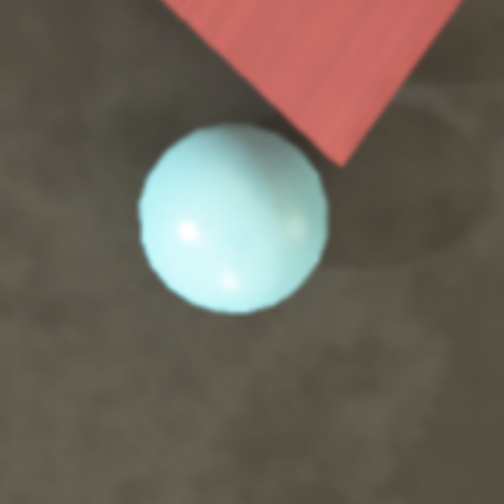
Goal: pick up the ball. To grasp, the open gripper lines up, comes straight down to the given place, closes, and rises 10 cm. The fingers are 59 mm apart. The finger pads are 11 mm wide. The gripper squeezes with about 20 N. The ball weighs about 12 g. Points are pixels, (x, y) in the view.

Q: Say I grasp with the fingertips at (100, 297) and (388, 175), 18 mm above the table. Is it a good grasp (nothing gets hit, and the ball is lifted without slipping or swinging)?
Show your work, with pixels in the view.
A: Way in: clear.
The fingers overlap it by 16 mm from their tips.
Width at the pads: 33 mm
Once gripped, the pads press on it about 10° from head-on.
Weight: about 12 g
Center of mass: (234, 218), 4 mm horizontally from the middle of where it's gripped
The pads can hold that.
Answer: Yes
